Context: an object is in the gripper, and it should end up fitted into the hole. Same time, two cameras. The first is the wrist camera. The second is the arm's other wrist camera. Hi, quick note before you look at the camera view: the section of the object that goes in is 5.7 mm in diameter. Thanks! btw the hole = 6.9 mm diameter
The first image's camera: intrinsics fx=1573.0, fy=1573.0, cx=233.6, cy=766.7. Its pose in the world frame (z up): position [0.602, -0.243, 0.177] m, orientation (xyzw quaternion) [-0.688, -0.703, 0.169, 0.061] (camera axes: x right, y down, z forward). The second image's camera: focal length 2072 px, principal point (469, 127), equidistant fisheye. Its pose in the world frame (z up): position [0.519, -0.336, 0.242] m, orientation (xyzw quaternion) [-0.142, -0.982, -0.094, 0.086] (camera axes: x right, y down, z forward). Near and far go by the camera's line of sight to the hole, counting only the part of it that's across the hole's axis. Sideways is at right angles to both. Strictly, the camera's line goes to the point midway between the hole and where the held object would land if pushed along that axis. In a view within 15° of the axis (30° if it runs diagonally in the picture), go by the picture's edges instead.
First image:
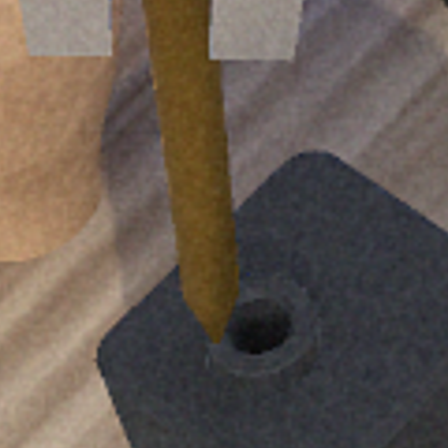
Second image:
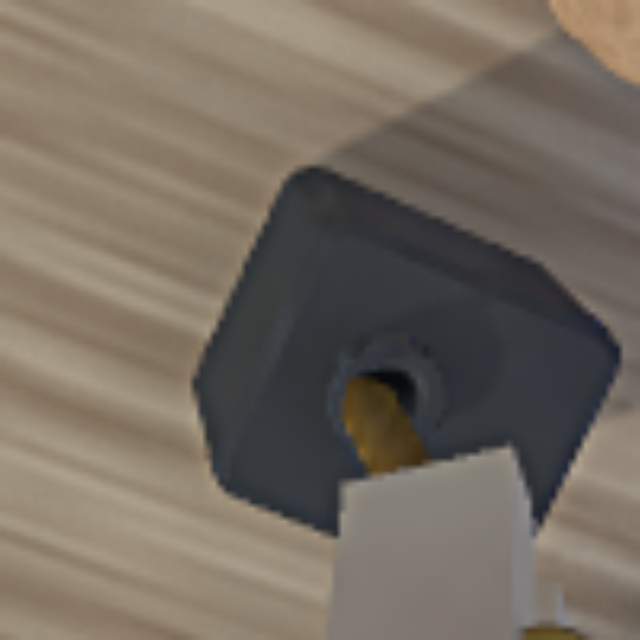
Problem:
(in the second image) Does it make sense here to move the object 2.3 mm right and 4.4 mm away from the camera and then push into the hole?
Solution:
No. Tilt the object's back end 5.3° towards the camera, pivoting on its leading end. Then make that move, and slide it straight in.
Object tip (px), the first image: (216, 340)
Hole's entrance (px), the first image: (257, 321)
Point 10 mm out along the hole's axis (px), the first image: (243, 262)
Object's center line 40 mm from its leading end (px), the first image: (183, 40)
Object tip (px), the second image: (352, 379)
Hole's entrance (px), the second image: (388, 400)
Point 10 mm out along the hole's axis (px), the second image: (404, 429)
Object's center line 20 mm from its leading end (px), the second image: (393, 452)
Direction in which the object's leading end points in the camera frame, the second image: [-0.25, -0.23, 0.94]
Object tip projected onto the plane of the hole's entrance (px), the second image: (350, 375)
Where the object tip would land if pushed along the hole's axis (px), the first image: (218, 348)
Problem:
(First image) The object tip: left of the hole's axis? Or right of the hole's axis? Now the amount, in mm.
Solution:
Left, 4.6 mm
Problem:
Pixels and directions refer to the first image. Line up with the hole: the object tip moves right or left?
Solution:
Right
